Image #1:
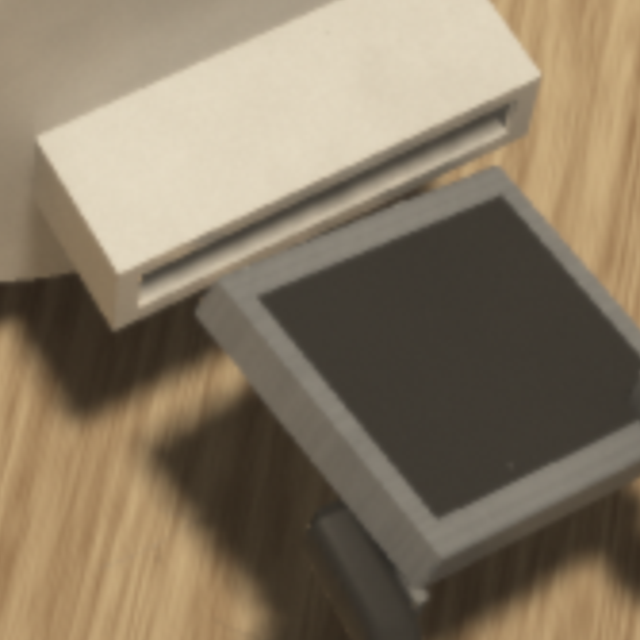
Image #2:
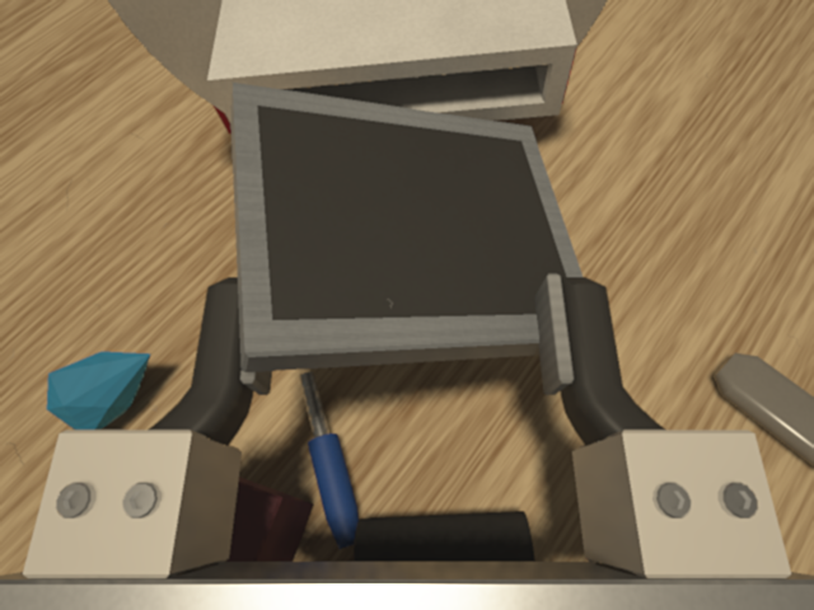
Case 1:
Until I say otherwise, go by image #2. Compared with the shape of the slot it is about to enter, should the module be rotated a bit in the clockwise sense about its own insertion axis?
No
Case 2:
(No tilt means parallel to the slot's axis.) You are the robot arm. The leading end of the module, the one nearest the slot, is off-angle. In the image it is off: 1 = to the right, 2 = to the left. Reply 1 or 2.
2
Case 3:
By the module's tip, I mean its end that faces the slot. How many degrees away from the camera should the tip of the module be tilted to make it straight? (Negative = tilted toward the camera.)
2°
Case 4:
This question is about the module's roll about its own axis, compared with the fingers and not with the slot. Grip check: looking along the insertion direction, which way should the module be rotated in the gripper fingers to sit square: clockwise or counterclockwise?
Counterclockwise
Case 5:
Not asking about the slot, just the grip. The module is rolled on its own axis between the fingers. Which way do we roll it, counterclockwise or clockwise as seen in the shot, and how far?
Counterclockwise, 20°
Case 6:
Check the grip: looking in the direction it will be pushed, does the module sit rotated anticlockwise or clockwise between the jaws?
It sits rotated clockwise between the jaws.
